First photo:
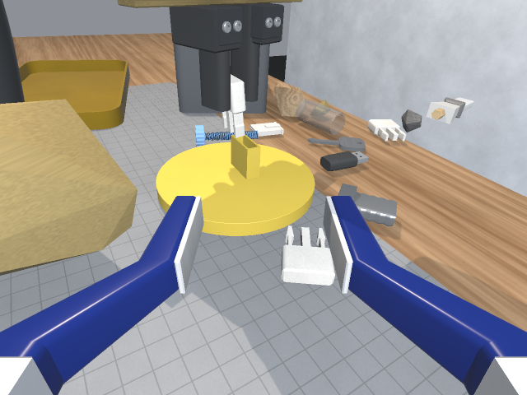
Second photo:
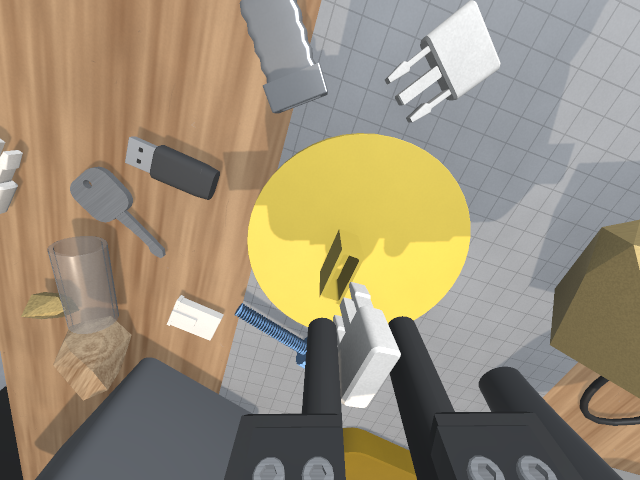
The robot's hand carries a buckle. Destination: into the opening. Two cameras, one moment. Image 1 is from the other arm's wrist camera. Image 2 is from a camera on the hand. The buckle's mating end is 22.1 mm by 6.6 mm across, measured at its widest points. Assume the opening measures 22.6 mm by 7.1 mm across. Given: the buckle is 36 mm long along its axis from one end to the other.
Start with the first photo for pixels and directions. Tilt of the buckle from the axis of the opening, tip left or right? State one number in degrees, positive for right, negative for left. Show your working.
Tip at [233, 131]
20 mm back along its center line: [231, 102]
If it were straight, that would be at [233, 102]
The difference has a component of 2.8 px left
At about 1.55 px/mm, that's 2.8 / 1.55 = 1.8 mm
Its rear end leans asin(1.8 / 20) = 5° that way, so its tip points right
Answer: 5

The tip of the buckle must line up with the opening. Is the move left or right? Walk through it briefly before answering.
Tip at [233, 131], opening at [245, 140]
Gap along the axis ≈ 5.3 mm
Pushed straight in, it lands at [233, 138]
Its miss has a component of 11.8 px left
Scale that way ≈ 1.46 px/mm
Offset = 11.8 / 1.46 = 8.1 mm
Answer: right

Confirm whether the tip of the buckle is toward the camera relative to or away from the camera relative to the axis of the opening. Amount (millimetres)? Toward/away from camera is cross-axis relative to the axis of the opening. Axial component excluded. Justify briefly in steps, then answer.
The first photo: tip at [233, 131], opening at [245, 140]
The second photo: tip at [348, 302], opening at [341, 278]
Let g be the gap along the axis, d the offset away from the first photo's camera, and s the offset to the right in the first photo
s ≈ -8.1 mm
In the first photo it looks 6.2 mm out along the axis: 0.91 g + 0.41 d + 0.01 s = 6.2
In the second photo it looks 1.9 mm across the axis (right is positive): -0.81 d - 0.58 s = 1.9
Solving: g = 5.3 mm, d = 3.5 mm
Answer: 3.5 mm away

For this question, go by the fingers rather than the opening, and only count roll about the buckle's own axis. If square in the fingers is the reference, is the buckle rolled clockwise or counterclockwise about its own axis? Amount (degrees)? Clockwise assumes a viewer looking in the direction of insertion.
22° clockwise
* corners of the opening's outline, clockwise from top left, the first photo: [233, 135], [242, 133], [257, 146], [248, 148]
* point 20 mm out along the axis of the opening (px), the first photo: [246, 112]
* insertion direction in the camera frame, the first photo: [-0.05, 0.83, 0.56]
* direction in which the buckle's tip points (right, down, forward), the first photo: [0.04, 0.80, 0.60]
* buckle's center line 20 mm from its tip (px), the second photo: [358, 339]
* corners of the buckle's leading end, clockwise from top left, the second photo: [350, 281], [365, 285], [346, 321], [332, 318]
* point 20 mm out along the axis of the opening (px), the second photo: [344, 309]
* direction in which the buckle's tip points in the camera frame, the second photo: [-0.08, -0.44, 0.89]
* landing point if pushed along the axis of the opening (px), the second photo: [347, 294]
